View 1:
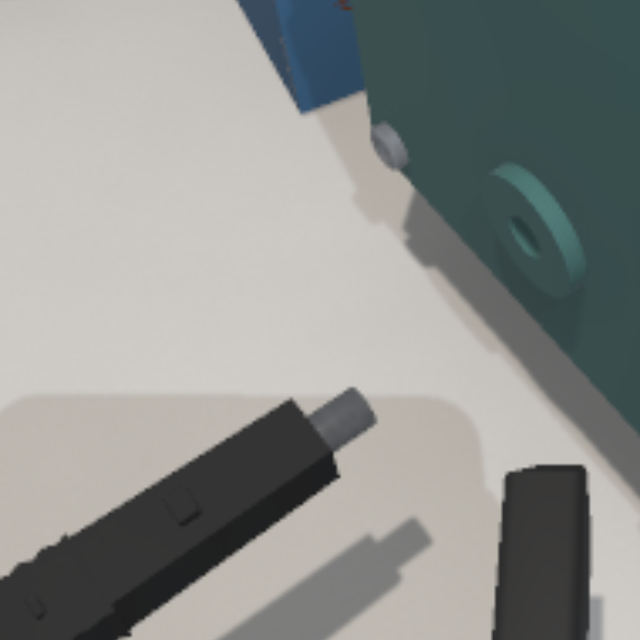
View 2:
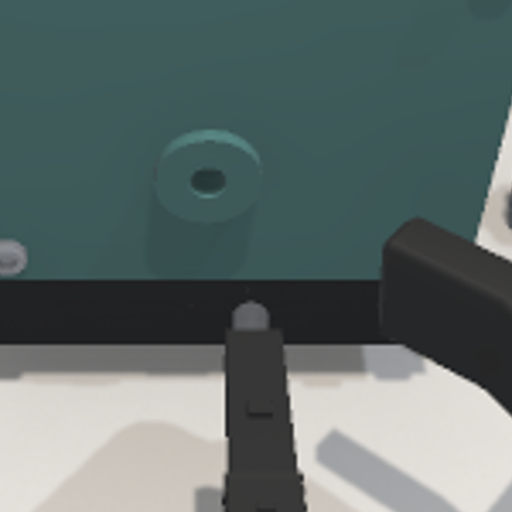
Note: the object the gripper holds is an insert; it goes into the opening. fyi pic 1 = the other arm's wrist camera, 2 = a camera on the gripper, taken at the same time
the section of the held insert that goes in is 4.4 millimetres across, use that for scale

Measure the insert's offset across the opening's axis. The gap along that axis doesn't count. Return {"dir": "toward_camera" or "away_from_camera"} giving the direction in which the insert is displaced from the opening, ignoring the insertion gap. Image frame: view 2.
{"dir": "away_from_camera"}
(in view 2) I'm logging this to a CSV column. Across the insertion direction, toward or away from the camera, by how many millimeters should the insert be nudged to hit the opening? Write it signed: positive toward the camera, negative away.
2.4
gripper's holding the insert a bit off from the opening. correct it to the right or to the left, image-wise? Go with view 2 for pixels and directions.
to the left
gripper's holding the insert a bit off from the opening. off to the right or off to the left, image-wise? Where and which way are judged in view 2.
to the right
